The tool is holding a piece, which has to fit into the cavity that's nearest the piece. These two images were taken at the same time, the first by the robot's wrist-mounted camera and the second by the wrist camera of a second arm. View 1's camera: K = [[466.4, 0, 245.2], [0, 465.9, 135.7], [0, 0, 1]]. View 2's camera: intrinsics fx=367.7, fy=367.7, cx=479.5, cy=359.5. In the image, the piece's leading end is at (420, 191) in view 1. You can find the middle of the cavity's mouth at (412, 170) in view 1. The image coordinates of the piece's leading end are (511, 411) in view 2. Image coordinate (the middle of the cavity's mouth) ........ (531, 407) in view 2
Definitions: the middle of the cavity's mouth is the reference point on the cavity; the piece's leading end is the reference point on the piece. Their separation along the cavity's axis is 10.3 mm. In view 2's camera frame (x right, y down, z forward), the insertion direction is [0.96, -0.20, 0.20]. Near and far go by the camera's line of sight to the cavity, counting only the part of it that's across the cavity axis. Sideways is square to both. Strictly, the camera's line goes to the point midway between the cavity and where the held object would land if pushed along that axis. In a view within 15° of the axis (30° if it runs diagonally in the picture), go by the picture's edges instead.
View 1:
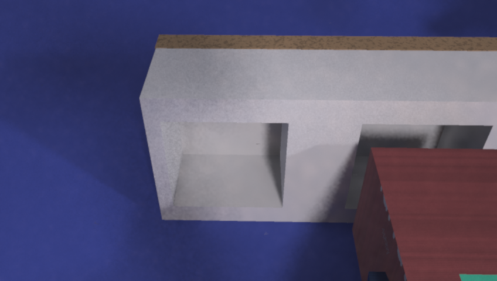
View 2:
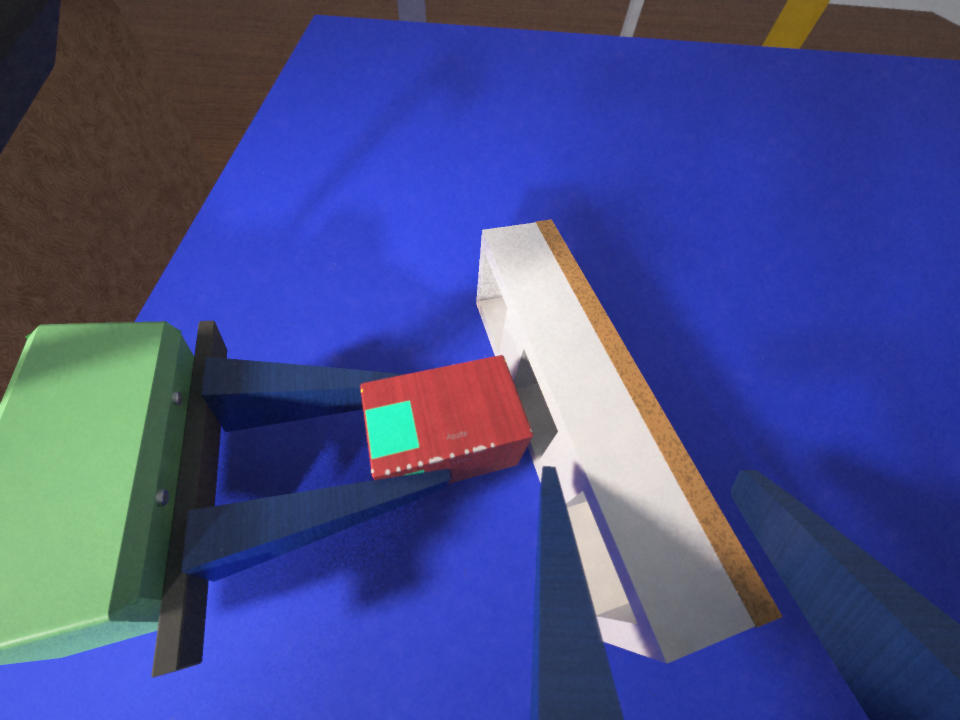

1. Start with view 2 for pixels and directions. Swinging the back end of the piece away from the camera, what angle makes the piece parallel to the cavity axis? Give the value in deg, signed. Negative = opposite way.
0
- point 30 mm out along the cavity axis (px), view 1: (436, 238)
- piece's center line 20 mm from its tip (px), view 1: (436, 238)
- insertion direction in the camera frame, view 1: [0.02, -0.65, 0.76]
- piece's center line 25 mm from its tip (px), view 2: (462, 423)
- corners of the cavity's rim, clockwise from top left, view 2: (523, 347), (558, 431), (538, 462), (511, 389)
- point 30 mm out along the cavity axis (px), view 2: (472, 421)
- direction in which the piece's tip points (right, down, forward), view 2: [0.96, -0.20, 0.20]
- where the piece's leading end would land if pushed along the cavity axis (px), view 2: (531, 406)
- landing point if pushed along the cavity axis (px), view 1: (412, 170)
